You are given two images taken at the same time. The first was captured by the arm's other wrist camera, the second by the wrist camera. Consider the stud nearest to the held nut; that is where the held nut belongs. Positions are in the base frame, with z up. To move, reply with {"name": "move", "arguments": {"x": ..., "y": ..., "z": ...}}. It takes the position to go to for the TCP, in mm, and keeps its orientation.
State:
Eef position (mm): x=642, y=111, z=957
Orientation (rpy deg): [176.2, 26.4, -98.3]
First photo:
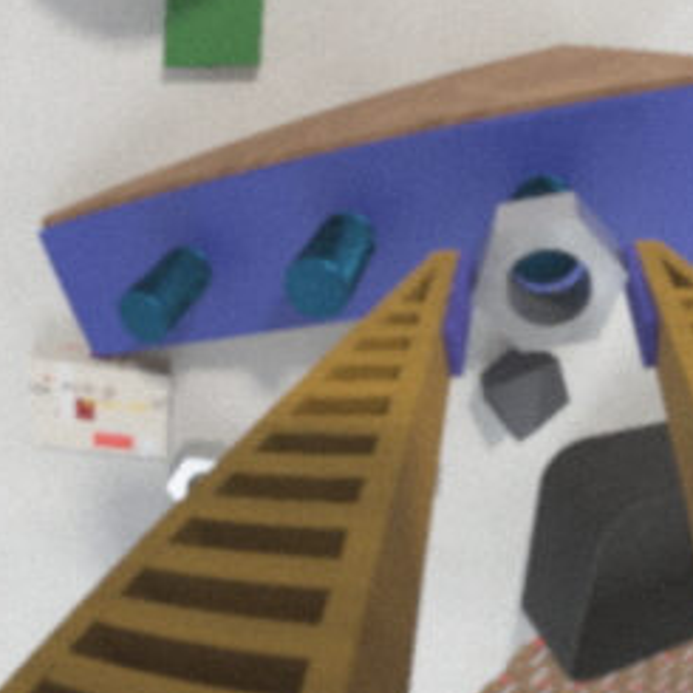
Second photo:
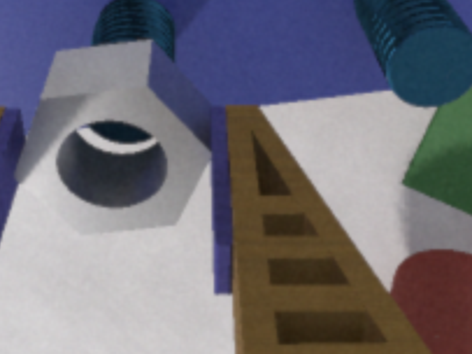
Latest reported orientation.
[176.2, 26.4, -98.3]
